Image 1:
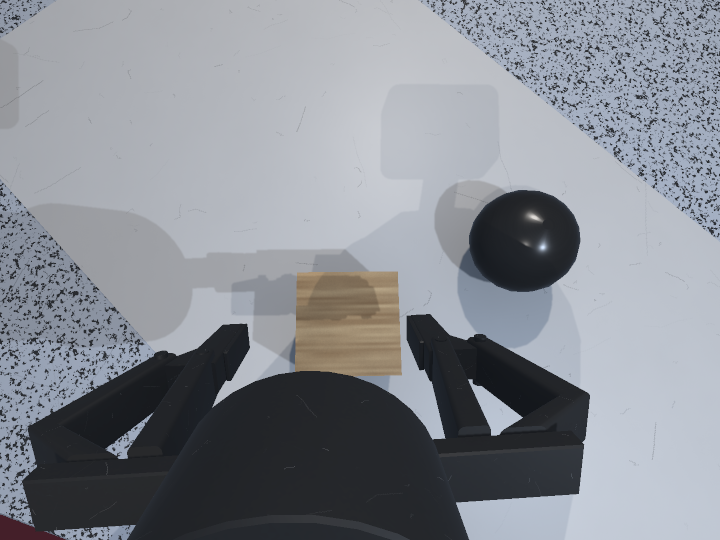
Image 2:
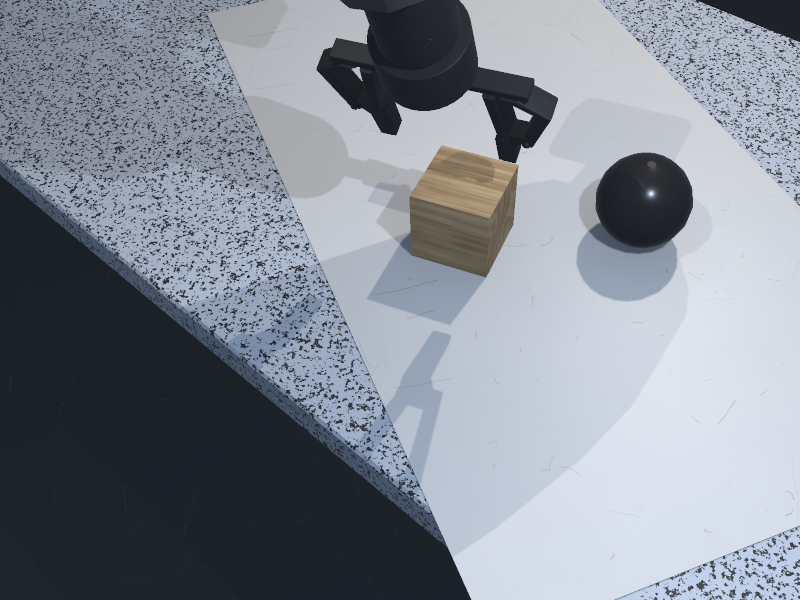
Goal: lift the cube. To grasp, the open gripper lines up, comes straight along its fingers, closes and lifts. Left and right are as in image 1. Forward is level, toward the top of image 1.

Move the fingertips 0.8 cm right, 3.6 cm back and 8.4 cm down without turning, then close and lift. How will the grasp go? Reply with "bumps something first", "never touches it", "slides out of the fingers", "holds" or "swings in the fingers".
never touches it

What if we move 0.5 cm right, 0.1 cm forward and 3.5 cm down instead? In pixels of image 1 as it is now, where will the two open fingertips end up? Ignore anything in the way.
[274, 336] and [405, 329]

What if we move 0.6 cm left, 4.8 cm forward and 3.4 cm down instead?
[259, 254] and [385, 249]
